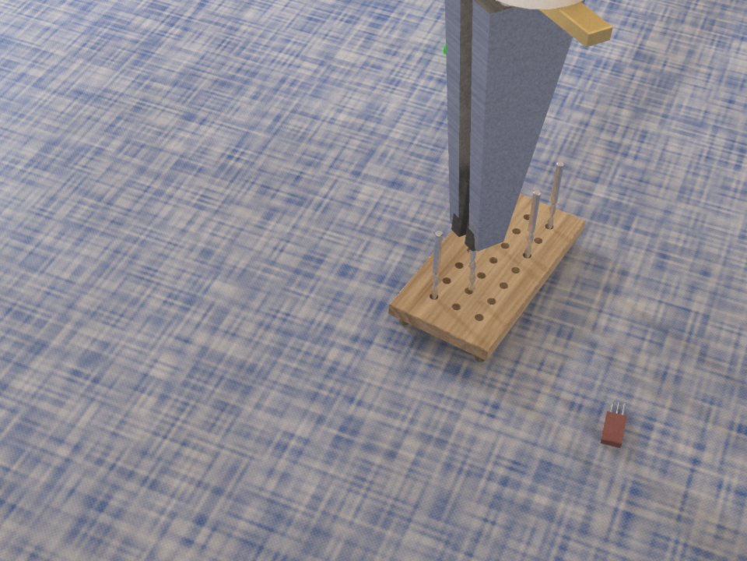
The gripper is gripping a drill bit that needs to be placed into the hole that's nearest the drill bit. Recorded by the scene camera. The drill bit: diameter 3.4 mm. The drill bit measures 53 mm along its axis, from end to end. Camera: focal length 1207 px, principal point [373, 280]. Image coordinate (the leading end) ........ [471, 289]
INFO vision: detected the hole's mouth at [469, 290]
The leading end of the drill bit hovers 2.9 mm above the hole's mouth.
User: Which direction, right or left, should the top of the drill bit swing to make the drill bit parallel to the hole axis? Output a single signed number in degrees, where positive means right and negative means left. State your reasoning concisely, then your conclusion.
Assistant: Leading end at [471, 289]
20 mm back along its center line: [472, 260]
If it were straight, that would be at [475, 258]
The difference has a component of 2.7 px left
At about 2.27 px/mm, that's 2.7 / 2.27 = 1.2 mm
Its top leans asin(1.2 / 20) = 3° that way, so its leading end points right
Answer: +3

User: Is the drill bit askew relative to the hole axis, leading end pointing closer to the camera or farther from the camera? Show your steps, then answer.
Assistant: If it were straight, the drill bit would be seen about 44° from end-on
It's seen about 39° from end-on
Its top leans 44 - 39 = 5° closer to the camera, so its leading end points farther from the camera
Answer: Farther
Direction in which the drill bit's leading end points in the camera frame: [0.05, 0.63, 0.77]
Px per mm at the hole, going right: 2.2
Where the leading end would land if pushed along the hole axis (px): [471, 293]
